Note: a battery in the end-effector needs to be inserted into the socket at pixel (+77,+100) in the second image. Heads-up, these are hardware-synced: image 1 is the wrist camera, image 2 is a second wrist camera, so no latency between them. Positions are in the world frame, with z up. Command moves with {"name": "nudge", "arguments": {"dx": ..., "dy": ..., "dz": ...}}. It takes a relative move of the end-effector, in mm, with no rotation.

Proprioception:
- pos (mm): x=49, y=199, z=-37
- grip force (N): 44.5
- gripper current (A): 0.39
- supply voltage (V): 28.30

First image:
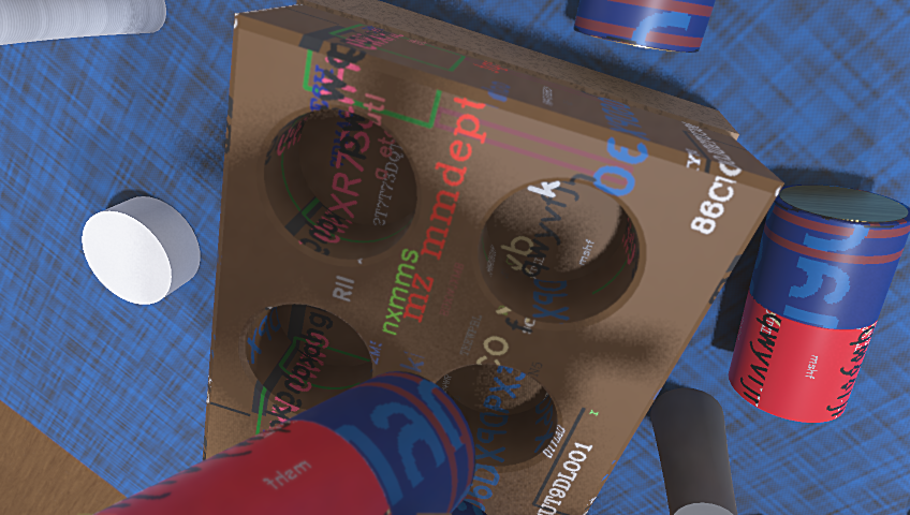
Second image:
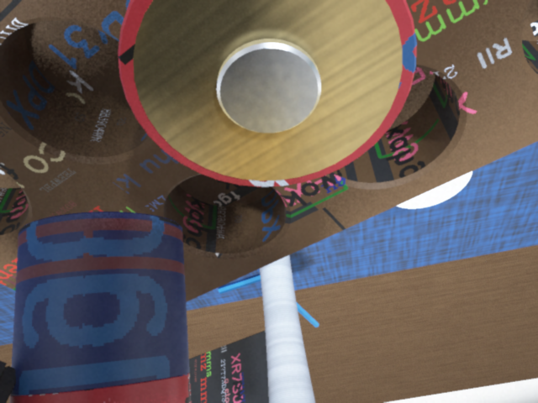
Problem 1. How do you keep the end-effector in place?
{"name": "nudge", "arguments": {"dx": 0, "dy": 0, "dz": 0}}
